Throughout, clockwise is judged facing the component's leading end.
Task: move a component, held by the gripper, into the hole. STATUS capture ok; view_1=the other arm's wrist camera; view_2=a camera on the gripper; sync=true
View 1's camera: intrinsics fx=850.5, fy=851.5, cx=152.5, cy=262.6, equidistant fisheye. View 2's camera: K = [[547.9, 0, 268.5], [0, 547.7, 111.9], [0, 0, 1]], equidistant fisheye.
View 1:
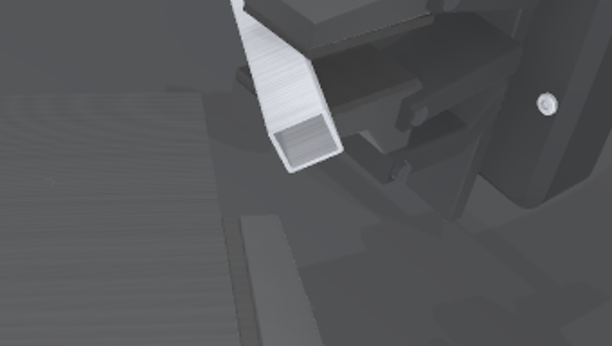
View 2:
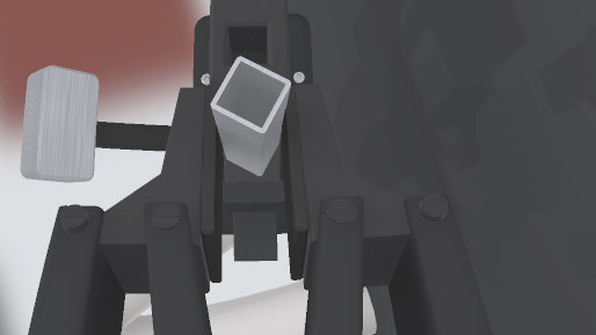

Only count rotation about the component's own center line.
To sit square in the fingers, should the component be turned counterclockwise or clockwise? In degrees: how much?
Clockwise, 29.7°
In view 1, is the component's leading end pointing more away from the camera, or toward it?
Toward
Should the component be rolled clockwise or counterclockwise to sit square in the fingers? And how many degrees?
Clockwise, 29.7°
